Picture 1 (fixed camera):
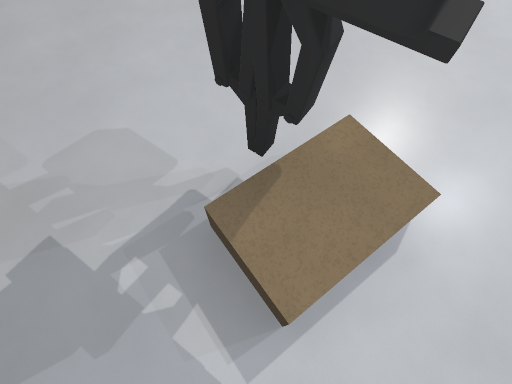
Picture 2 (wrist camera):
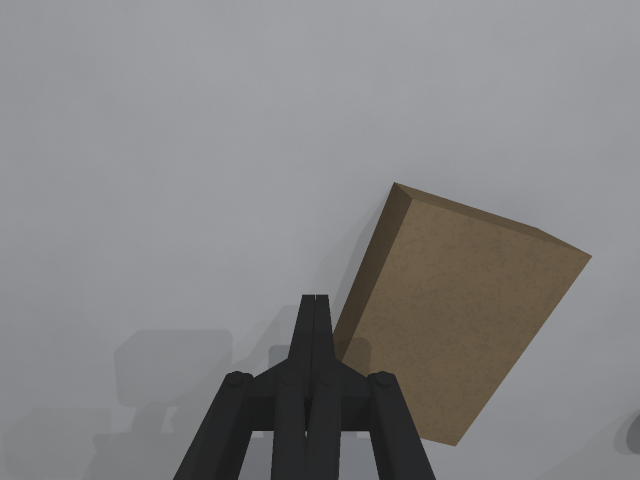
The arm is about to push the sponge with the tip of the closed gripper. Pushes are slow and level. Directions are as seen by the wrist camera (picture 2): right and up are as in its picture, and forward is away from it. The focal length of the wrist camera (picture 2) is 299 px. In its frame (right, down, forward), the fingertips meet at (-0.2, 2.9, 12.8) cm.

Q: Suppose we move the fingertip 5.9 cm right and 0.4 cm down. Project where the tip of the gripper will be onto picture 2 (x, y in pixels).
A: (452, 316)

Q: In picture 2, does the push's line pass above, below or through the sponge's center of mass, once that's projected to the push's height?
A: Above it

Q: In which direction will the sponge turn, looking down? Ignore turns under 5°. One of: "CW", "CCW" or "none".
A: CW

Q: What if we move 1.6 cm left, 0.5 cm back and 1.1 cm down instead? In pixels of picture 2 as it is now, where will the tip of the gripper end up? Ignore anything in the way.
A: (275, 337)

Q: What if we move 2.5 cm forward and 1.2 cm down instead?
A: (316, 320)

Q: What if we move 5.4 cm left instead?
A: (188, 307)

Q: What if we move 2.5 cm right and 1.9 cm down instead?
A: (374, 353)

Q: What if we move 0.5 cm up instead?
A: (315, 295)

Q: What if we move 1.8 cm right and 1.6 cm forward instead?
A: (353, 300)
